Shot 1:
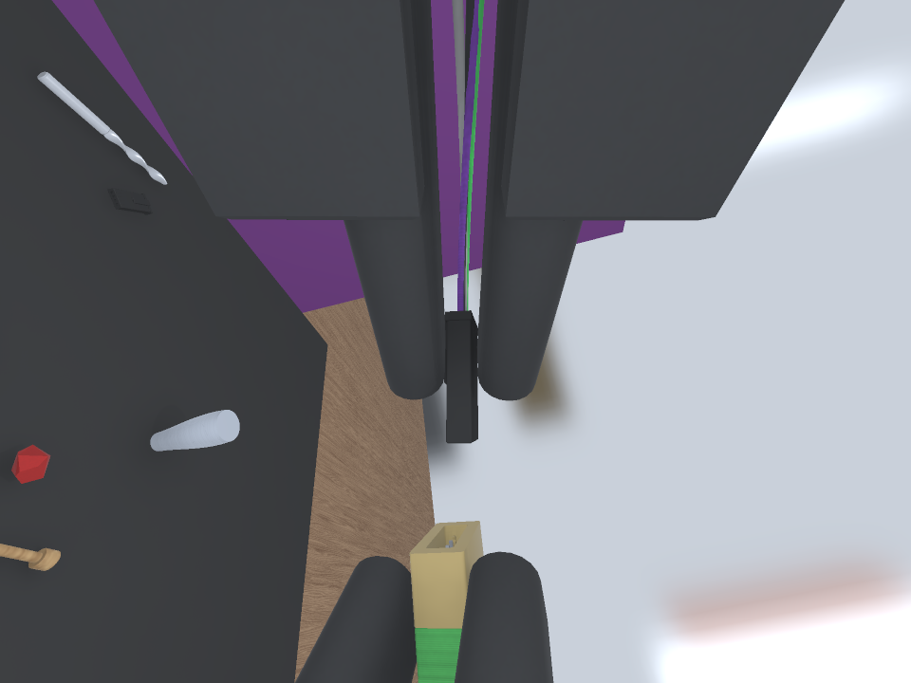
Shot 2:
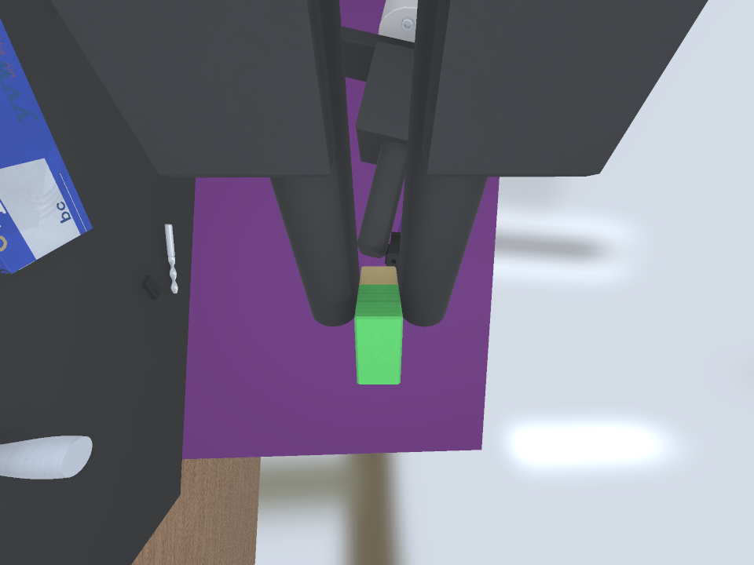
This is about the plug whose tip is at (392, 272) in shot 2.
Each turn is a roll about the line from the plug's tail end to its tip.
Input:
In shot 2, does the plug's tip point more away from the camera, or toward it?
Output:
Toward
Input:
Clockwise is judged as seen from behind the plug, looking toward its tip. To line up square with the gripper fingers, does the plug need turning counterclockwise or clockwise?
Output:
Counterclockwise
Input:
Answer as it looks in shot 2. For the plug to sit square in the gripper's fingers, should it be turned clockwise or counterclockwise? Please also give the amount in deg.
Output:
Clockwise, 8 deg
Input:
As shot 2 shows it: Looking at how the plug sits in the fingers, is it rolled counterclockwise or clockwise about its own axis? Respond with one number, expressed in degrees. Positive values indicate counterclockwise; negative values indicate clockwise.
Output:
8
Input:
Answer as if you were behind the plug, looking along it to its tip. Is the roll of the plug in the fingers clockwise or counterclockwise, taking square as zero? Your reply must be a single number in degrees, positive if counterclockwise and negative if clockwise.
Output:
-8
